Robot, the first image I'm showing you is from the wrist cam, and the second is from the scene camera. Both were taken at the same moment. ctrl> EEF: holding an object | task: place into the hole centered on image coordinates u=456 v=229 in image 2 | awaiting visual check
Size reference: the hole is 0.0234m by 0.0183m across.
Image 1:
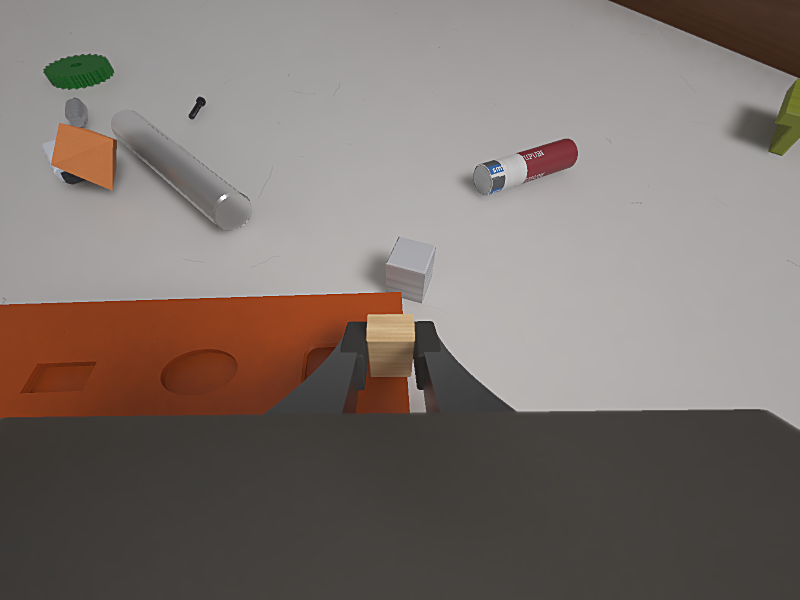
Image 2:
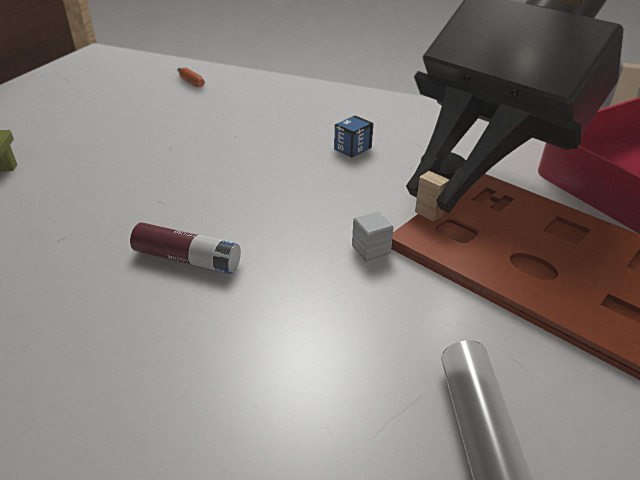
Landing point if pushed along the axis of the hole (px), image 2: (428, 215)
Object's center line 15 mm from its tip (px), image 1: (390, 345)
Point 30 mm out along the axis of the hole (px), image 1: (323, 324)
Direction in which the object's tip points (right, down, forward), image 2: [-0.01, 0.79, 0.61]
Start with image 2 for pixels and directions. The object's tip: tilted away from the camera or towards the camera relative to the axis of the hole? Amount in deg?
0 degrees
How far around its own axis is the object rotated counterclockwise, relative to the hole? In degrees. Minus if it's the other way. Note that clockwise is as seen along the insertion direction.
-2
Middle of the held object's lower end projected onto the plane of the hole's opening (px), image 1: (390, 366)
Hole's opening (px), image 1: (335, 365)
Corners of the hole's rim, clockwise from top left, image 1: (307, 346), (365, 344), (365, 386), (302, 389)
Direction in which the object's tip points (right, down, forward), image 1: [-0.01, 0.59, 0.81]
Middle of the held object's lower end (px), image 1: (390, 364)
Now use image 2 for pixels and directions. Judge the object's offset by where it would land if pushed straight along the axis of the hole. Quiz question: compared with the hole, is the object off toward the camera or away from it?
Away from it
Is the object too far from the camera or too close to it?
Too far from the camera, by 10.6 mm.
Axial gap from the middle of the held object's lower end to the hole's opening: 1.5 mm
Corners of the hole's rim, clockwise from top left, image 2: (432, 228), (448, 216), (479, 230), (465, 243)
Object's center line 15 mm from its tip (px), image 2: (431, 194)
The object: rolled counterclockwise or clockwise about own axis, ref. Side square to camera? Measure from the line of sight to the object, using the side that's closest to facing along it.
Clockwise
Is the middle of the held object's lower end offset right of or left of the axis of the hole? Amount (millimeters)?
19.0 mm left
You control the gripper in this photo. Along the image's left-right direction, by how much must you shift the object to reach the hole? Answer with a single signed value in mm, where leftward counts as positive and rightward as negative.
-19.0 mm
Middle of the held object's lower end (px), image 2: (428, 213)
